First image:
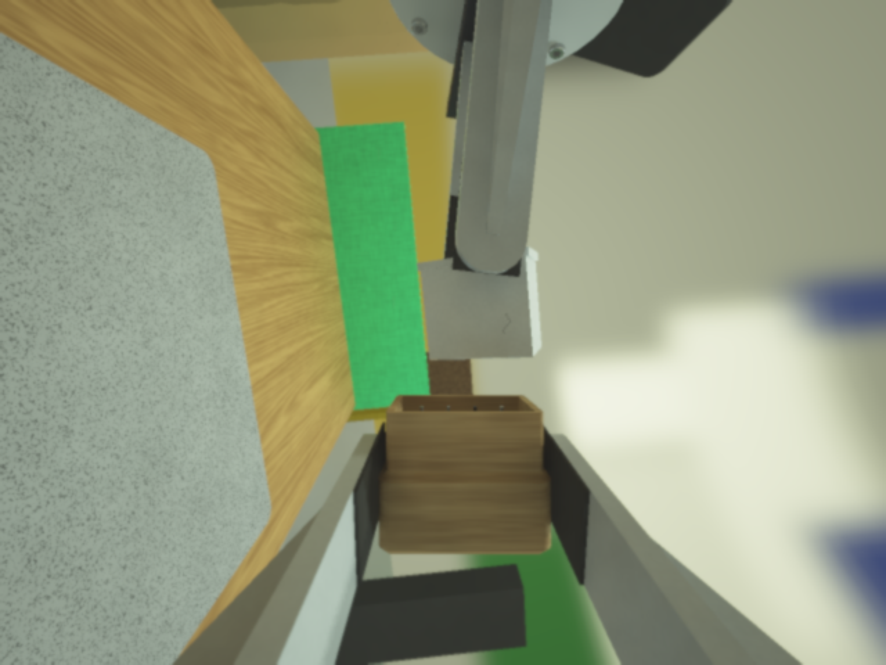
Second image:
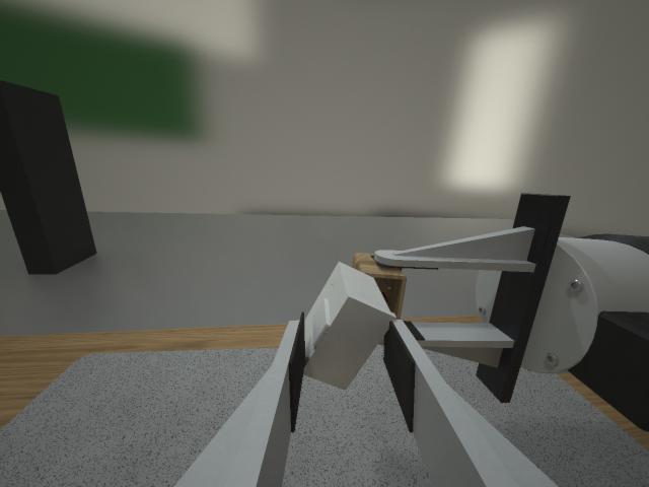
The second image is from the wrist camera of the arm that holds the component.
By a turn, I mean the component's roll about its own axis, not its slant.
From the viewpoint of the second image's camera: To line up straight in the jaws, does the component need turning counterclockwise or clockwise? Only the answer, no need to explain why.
counterclockwise

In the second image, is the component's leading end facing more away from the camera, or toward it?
away

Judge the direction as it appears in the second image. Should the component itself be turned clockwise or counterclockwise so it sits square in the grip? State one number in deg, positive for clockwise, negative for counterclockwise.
-29
